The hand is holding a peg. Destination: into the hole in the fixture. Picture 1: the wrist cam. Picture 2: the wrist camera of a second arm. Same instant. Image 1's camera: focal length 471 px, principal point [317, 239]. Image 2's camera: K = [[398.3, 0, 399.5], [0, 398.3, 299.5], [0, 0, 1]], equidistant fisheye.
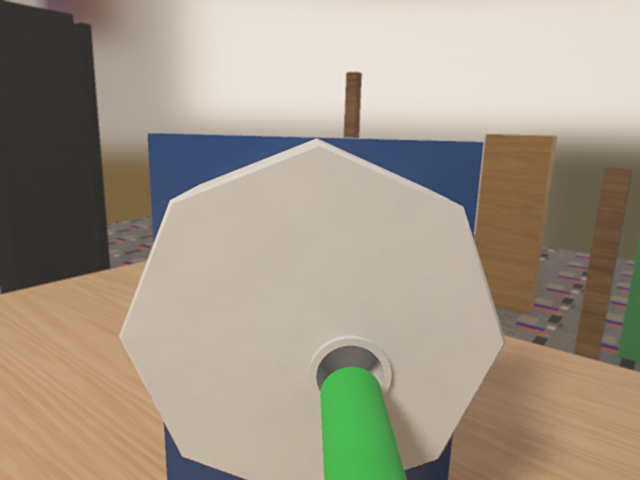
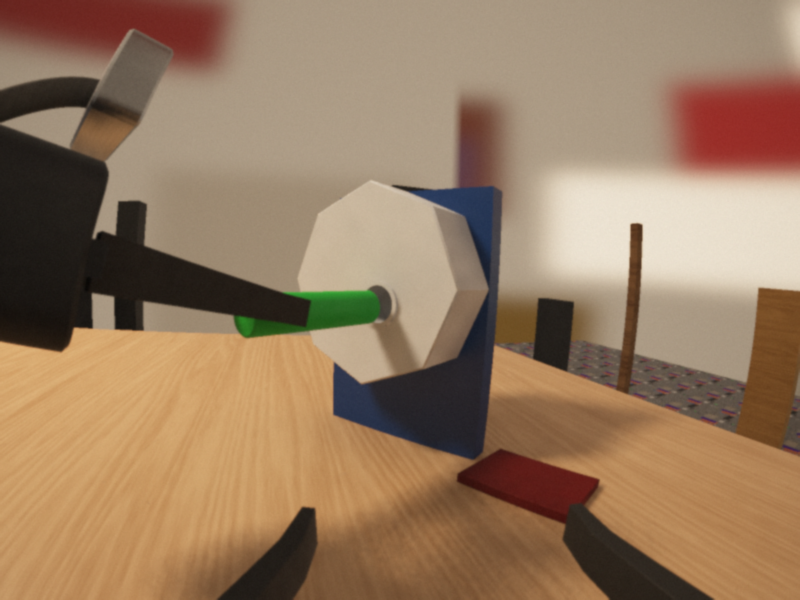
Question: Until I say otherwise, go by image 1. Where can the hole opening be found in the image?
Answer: [349, 376]
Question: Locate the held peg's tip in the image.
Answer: [350, 393]
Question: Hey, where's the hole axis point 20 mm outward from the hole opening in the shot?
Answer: [355, 406]
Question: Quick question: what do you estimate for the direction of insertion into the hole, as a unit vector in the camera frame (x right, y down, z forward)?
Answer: [-0.02, -0.23, 0.97]
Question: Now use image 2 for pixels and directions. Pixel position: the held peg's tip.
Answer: [367, 306]
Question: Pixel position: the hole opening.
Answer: [376, 304]
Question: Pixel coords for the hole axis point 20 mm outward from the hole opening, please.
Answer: [357, 305]
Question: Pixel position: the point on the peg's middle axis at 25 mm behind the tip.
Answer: [342, 308]
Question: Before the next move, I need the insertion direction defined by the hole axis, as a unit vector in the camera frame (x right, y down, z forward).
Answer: [0.57, -0.03, 0.82]
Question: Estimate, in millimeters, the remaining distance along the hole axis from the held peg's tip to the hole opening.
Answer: 9.0 mm
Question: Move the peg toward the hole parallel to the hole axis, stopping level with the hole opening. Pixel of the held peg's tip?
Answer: [376, 306]
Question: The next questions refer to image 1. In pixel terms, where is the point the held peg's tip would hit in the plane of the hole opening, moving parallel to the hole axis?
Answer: [348, 380]
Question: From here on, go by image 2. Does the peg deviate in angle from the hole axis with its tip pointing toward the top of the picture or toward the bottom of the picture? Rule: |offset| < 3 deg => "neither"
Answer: neither
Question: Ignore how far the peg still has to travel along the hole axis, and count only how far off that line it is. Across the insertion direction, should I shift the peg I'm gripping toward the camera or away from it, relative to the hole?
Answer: I should shift it toward the camera.
